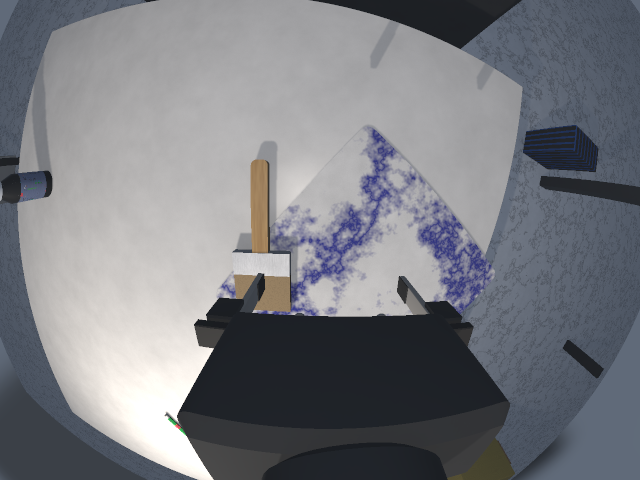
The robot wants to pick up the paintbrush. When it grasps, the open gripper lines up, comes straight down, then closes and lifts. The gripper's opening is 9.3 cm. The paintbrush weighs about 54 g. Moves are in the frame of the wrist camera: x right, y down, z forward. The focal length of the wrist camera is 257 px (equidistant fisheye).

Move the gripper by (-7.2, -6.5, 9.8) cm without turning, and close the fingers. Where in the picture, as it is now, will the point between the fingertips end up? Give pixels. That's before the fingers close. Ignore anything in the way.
(261, 207)

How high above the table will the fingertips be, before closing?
0.2 cm

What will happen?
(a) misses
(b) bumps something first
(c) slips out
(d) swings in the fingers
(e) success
e
